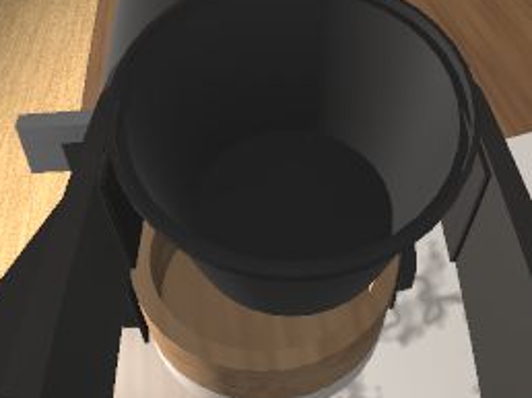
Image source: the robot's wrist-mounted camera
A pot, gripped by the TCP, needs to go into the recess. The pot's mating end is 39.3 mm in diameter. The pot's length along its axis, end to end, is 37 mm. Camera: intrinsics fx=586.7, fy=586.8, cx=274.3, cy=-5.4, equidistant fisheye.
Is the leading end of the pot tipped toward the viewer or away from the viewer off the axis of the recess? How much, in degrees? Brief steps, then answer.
If it were straight, the pot would be seen about 38° from end-on
It's seen about 25° from end-on
Its rear end leans 38 - 25 = 13° toward the viewer, so its leading end points away from the viewer
Answer: 13 degrees away
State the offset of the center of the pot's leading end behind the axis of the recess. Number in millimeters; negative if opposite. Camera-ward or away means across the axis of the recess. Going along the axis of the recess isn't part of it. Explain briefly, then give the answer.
Leading end at (291, 215), recess at (263, 249)
Gap along the axis ≈ 6.7 mm
Pushed straight in, it lands at (291, 236)
Its miss has a component of 12.9 px away from the viewer
Scale that way ≈ 4.17 px/mm
Offset = 12.9 / 4.17 = 3.1 mm
Answer: +3.1
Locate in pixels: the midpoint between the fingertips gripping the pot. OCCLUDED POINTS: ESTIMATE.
(290, 108)
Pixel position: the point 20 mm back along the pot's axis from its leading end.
(292, 161)
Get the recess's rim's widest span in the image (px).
228
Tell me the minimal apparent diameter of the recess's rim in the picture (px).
183
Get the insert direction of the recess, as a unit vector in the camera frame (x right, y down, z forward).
[0.01, 0.86, 0.51]
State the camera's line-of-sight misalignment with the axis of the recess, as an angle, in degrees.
35
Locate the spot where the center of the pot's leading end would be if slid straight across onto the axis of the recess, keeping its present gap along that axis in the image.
(262, 229)
